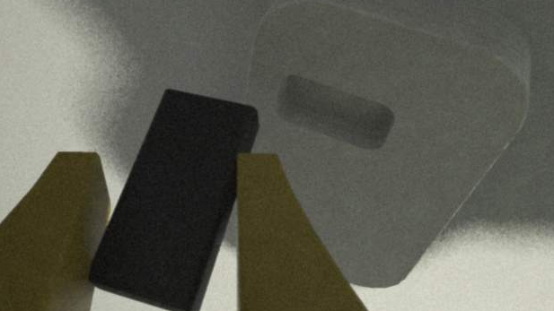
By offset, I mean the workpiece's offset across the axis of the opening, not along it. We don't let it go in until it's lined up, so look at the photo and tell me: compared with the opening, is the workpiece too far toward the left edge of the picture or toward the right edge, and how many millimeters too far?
Toward the left edge, 20.1 mm
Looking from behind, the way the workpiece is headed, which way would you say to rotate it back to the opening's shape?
Clockwise.
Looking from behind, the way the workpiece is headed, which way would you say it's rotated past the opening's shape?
Counterclockwise.
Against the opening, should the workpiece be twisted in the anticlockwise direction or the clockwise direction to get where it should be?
clockwise
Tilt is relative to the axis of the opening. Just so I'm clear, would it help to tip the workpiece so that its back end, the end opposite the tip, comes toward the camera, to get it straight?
Yes
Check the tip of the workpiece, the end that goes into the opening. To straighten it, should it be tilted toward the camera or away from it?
Away from it
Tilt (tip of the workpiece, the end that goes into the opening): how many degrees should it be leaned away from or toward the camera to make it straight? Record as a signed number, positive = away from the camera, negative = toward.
14.6°
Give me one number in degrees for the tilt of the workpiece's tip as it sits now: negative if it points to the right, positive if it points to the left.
+9.5°
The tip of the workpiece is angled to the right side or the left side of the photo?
It is angled to the left side.
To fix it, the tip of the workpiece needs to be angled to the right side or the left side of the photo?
It needs to be angled to the right side.
